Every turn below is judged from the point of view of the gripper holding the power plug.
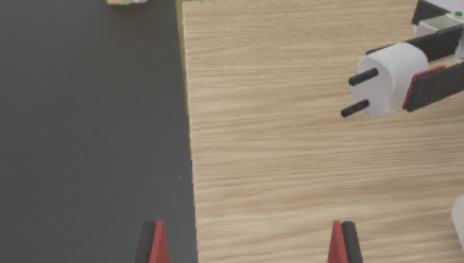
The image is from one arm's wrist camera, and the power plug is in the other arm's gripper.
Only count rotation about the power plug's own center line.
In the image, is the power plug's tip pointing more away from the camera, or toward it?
toward
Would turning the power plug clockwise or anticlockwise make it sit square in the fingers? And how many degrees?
clockwise, 1 degree
